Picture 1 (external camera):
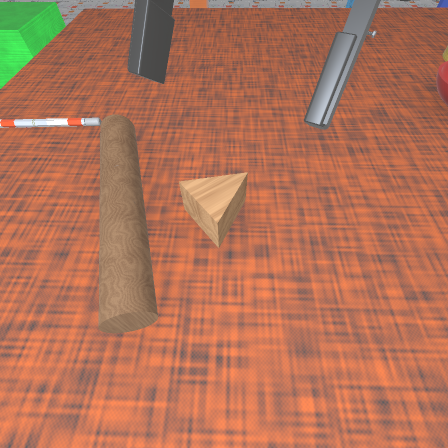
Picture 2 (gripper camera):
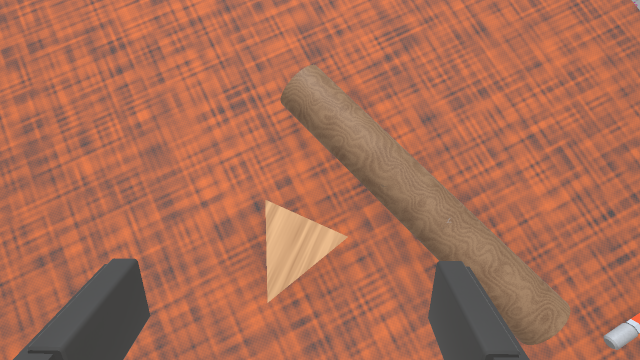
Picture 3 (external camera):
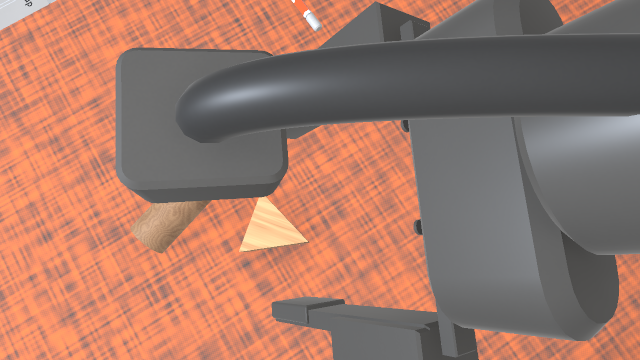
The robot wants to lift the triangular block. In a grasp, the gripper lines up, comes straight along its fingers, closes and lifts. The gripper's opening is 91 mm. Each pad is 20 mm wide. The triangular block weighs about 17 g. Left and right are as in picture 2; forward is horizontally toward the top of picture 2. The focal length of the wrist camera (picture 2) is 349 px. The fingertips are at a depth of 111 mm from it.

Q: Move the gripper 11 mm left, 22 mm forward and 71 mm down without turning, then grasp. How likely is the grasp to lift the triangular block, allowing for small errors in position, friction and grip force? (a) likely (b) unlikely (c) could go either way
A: a

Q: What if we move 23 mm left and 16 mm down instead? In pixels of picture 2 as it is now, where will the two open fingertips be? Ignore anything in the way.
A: (103, 284) and (354, 286)

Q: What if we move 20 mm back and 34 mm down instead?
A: (181, 332) and (408, 334)

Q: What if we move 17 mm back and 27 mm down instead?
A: (175, 330) and (412, 332)

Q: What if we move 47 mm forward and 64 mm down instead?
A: (214, 186) and (387, 187)

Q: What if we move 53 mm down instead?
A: (201, 279) and (395, 280)

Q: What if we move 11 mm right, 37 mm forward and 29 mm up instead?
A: (147, 149) and (498, 151)
